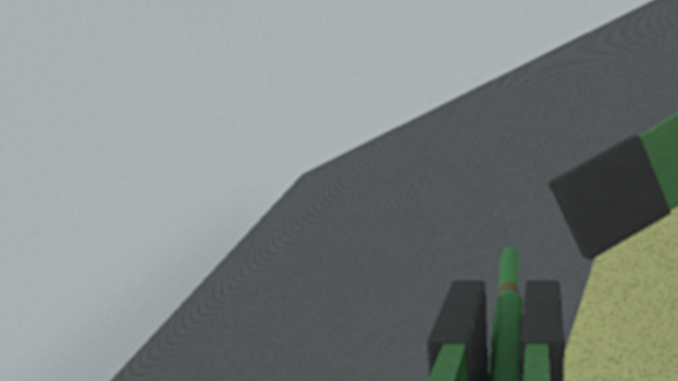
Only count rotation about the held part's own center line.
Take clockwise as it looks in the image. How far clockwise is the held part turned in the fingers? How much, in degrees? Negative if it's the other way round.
13
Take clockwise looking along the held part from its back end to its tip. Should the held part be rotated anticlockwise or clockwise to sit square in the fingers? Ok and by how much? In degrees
anticlockwise, 13°
